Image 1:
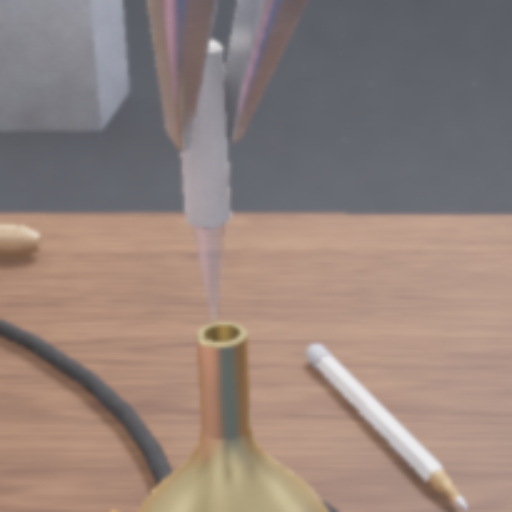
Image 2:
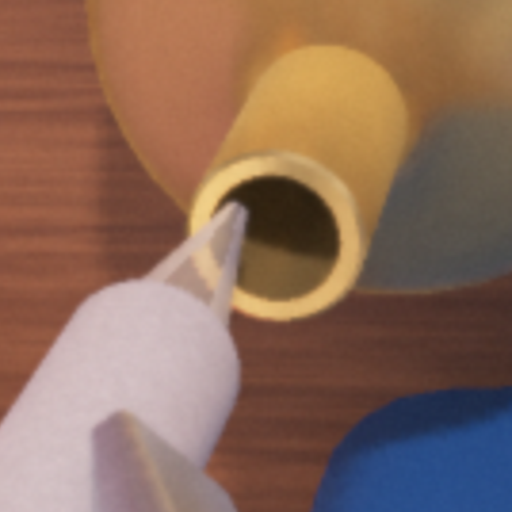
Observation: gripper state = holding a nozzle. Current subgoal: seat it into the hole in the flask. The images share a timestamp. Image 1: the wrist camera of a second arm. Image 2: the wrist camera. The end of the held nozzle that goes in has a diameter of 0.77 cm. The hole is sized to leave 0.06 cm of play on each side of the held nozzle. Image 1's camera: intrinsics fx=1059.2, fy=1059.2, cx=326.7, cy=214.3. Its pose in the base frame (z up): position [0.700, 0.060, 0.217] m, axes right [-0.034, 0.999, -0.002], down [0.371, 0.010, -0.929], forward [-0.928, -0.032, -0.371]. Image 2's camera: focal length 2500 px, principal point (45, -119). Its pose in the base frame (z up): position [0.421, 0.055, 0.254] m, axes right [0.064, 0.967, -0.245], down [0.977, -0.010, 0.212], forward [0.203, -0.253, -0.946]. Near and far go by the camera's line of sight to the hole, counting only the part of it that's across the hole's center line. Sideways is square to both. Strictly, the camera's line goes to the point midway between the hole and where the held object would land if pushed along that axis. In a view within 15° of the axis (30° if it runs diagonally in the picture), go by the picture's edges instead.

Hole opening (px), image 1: (222, 333)
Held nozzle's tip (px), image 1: (214, 318)
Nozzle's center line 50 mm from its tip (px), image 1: (202, 116)
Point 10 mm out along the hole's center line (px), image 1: (220, 295)
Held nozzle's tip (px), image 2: (234, 214)
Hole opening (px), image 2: (274, 238)
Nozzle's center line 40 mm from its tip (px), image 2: (87, 477)
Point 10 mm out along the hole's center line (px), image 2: (248, 293)
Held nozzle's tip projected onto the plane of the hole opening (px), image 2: (241, 201)
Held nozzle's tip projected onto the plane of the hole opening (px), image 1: (214, 328)

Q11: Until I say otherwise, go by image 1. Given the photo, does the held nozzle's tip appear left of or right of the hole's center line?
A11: Left

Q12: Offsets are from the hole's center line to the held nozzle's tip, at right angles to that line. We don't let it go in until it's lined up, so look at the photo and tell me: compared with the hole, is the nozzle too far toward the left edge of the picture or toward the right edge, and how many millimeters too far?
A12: Toward the left edge, 2 mm

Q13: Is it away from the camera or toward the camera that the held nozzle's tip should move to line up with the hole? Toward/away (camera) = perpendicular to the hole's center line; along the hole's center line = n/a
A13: Toward

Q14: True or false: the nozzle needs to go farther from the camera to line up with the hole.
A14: False

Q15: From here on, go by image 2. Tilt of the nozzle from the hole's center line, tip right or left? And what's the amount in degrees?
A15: Right, 1°

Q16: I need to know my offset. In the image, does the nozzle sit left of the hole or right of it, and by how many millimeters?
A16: Left of it, 3 mm

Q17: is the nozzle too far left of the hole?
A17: yes
